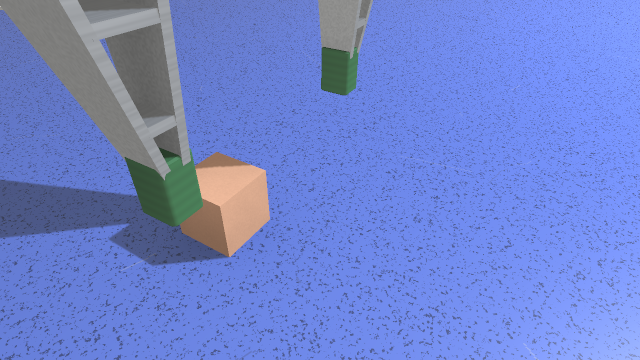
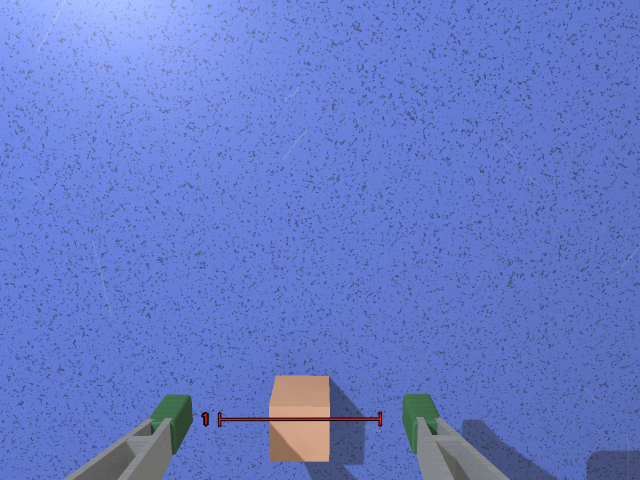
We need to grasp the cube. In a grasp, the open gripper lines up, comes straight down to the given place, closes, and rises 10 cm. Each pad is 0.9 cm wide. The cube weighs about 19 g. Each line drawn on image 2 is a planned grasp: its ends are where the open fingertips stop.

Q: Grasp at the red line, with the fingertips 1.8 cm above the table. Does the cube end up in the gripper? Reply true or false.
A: true
